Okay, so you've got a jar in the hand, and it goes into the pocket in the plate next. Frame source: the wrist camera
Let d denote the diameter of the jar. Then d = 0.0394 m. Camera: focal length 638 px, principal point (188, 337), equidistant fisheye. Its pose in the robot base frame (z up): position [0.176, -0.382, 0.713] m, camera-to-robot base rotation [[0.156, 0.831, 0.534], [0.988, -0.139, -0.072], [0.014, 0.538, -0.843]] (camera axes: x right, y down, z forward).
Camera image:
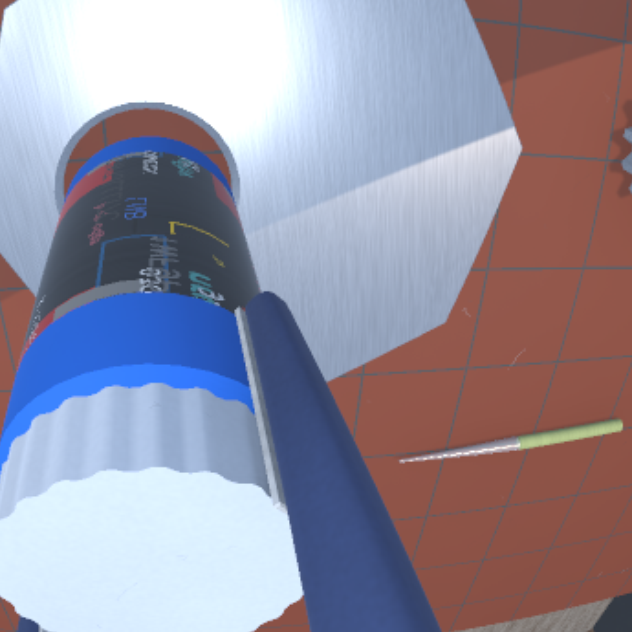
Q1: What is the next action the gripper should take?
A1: Swing the jar's tail end 3° to the left and 3° toward the viewer, pivoting on its leading end. Move the jar 1.3 mm to the left. Then slide it straight in.
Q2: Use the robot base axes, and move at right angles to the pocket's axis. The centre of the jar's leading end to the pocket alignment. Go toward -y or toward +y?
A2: -y
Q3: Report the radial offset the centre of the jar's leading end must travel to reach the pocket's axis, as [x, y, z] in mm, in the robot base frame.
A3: [-1.3, -1.0, 0.0]
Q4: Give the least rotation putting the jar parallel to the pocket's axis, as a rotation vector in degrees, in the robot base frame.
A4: [2, -3, 0]
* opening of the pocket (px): (146, 192)
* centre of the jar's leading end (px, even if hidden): (149, 214)
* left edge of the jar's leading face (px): (73, 207)
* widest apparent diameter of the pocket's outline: 169 px
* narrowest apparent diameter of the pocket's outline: 158 px
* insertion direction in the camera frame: [-0.01, -0.54, 0.84]
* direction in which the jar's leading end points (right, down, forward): [-0.05, -0.58, 0.81]
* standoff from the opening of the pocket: 12.3 mm
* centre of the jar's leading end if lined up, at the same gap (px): (144, 210)
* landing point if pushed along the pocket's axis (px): (151, 196)
